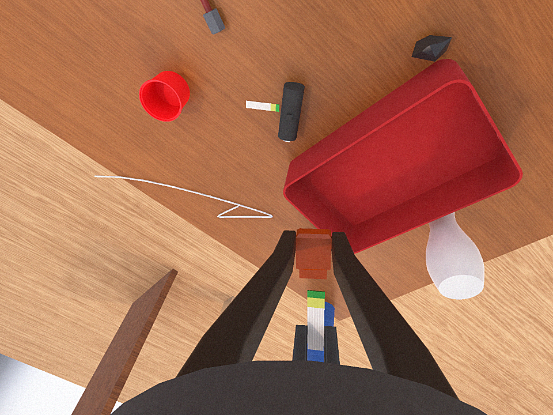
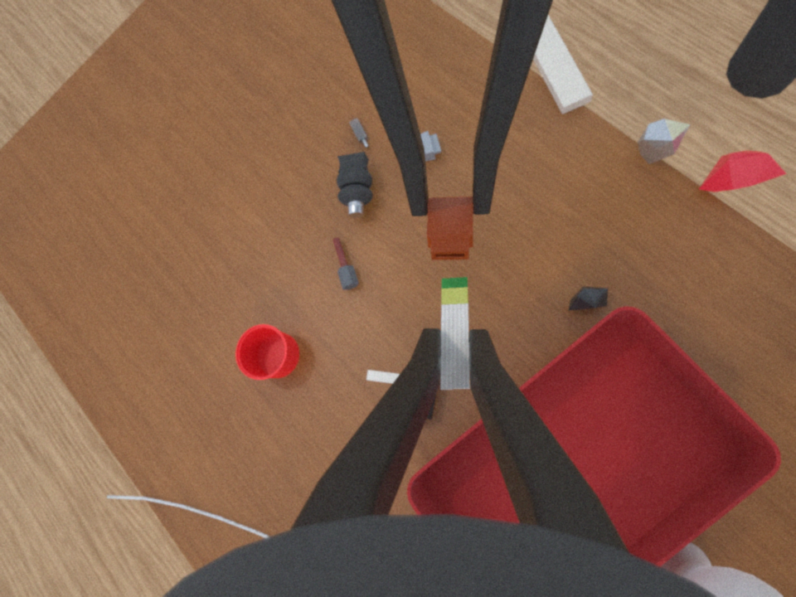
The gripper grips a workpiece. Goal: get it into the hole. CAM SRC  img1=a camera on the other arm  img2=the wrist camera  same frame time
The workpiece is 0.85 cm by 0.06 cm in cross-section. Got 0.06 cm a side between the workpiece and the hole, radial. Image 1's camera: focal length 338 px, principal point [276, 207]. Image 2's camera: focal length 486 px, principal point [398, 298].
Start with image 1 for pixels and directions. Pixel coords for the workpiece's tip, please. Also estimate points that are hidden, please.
[316, 291]
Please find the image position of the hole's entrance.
[312, 275]
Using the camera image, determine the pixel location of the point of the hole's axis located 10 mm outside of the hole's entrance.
[312, 292]
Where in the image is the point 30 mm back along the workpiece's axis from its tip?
[315, 337]
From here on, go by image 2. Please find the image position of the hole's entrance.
[449, 255]
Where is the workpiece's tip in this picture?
[454, 278]
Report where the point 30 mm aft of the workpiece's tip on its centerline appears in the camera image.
[454, 362]
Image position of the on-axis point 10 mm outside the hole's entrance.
[449, 280]
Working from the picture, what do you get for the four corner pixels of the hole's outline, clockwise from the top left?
[435, 254], [464, 254], [464, 257], [435, 257]
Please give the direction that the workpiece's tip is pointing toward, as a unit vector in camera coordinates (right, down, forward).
[0.05, -0.87, 0.49]
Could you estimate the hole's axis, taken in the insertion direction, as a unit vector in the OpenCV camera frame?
[0.06, -0.87, 0.49]
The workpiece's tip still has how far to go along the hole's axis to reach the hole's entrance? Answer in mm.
9 mm
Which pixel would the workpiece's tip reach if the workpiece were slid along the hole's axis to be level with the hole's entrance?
[454, 255]
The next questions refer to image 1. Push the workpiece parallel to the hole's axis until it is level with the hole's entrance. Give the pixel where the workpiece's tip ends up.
[316, 275]
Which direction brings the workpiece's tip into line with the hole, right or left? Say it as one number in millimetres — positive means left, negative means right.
2
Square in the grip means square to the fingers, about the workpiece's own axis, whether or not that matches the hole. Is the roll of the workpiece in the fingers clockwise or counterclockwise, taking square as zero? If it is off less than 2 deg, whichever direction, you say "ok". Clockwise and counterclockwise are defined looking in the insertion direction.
Counterclockwise
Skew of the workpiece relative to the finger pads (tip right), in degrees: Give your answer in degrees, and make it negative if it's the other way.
-1
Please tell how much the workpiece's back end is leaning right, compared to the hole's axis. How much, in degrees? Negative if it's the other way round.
1
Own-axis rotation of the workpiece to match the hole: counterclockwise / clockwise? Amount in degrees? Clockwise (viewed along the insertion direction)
Clockwise, 5 deg
